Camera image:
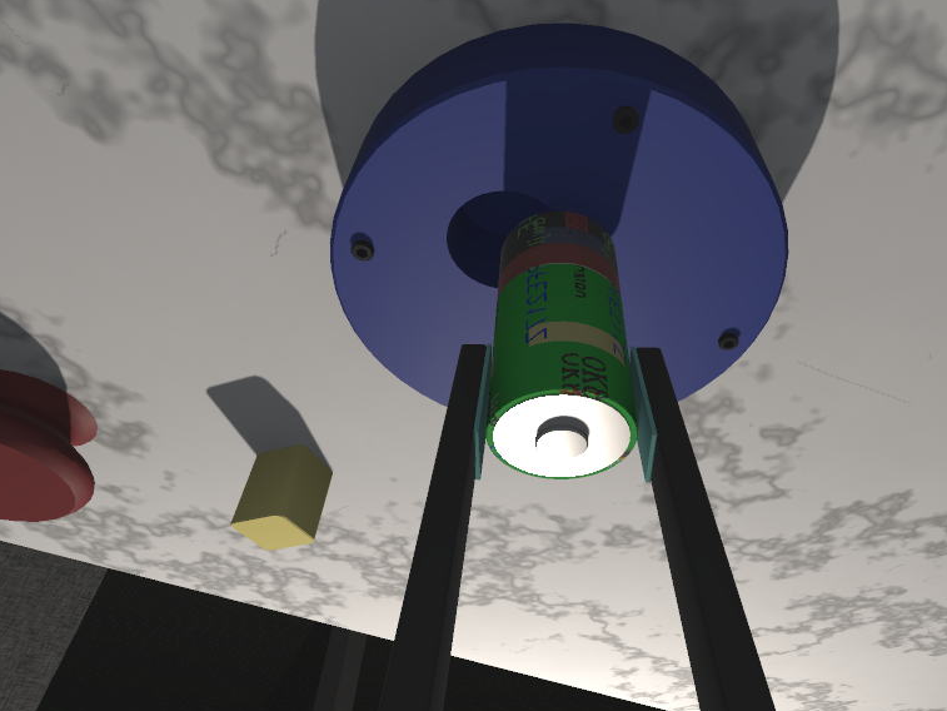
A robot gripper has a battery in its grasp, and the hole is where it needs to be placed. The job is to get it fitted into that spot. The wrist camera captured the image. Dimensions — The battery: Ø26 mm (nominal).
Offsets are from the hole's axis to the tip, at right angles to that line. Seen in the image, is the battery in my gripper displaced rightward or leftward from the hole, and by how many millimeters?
Rightward, 11.9 mm
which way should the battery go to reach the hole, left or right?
left
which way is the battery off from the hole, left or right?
right
